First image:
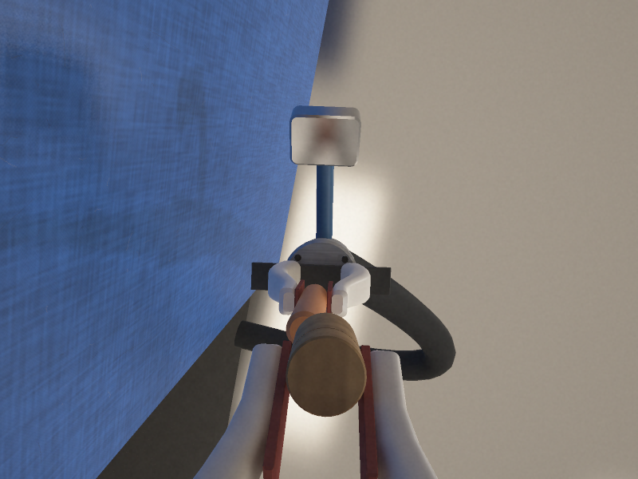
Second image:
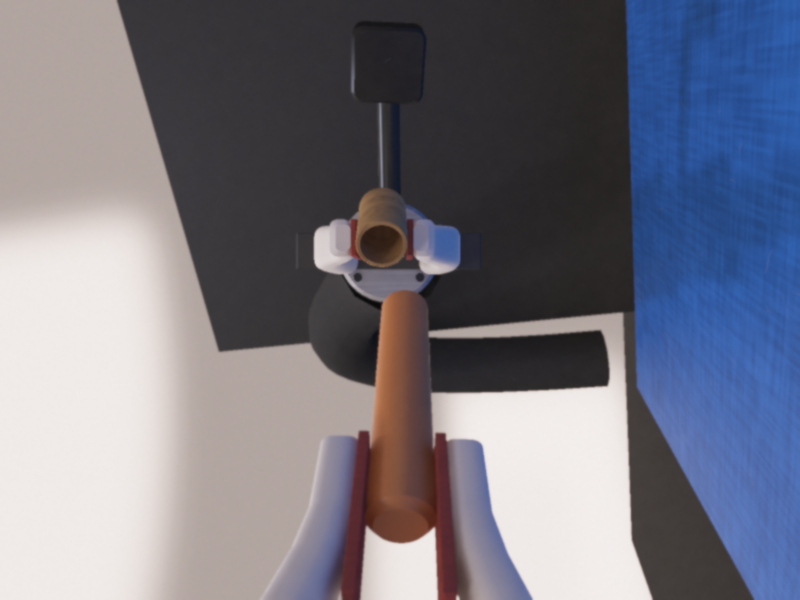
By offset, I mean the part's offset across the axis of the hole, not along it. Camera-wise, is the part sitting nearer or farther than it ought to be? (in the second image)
farther
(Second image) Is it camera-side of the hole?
No.
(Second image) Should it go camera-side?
Yes.
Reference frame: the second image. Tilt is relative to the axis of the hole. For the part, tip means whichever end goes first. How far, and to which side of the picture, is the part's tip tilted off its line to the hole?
2° to the right
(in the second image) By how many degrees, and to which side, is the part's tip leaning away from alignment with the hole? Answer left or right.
2 degrees, right
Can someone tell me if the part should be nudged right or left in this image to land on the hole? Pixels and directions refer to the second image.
It should be nudged left.
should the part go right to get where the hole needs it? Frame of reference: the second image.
no
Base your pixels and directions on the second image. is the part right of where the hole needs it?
yes
